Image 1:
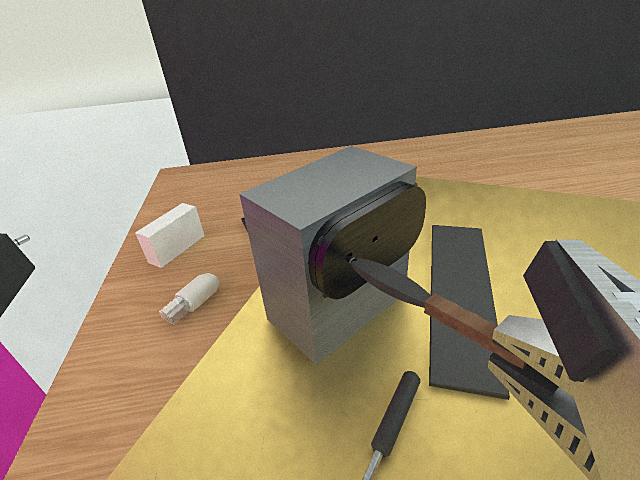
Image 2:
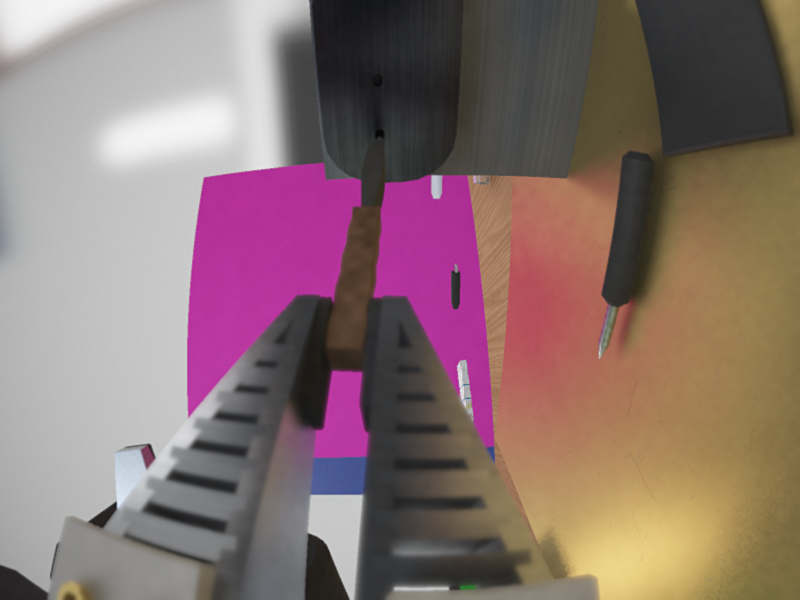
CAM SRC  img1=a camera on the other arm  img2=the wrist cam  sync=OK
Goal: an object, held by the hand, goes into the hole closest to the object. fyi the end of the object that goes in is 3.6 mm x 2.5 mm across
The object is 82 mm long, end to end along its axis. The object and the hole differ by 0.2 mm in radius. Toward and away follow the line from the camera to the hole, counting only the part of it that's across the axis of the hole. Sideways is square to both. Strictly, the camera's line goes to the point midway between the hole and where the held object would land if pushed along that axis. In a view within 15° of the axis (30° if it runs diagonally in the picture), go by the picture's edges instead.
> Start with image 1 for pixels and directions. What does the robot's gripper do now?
Tilt the object's back end 5° further from the camera, pivoting on its leading end. Move the object 0.14 cm toward the top of the picture and 0.08 cm further from the camera. Then guide it straight in.

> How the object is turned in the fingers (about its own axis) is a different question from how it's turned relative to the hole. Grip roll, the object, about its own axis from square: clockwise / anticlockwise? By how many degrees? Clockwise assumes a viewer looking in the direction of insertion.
0°

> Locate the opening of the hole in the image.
(349, 255)

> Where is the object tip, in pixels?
(347, 258)

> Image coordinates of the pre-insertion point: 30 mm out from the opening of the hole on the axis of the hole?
(401, 286)

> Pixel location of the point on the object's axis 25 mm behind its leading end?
(388, 280)

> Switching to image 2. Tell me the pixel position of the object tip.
(380, 139)

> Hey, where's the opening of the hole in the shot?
(379, 135)

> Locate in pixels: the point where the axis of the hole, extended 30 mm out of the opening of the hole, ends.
(382, 173)

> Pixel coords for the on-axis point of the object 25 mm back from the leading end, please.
(374, 175)

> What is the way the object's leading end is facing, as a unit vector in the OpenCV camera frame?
[0.02, -0.72, 0.69]

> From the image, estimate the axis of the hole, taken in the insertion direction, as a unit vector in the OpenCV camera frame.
[-0.06, -0.69, 0.72]

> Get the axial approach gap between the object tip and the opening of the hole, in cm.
0.02

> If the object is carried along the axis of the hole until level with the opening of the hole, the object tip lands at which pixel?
(380, 139)

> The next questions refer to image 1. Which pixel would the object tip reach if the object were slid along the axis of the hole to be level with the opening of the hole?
(347, 257)

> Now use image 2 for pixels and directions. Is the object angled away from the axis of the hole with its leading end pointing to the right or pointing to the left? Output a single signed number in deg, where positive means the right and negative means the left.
5
